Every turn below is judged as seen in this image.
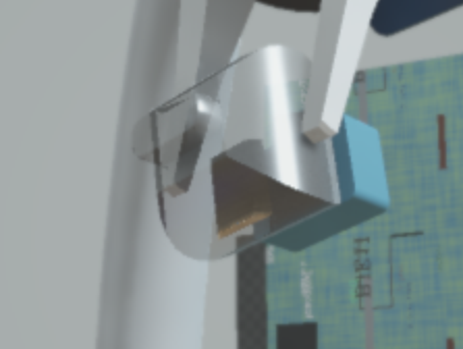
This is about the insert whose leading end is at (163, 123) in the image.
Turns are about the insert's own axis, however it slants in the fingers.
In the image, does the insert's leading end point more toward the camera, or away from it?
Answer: toward
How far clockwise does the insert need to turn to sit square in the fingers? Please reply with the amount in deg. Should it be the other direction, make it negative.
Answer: 6.3
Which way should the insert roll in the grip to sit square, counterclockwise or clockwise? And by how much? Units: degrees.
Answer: clockwise, 6.3°
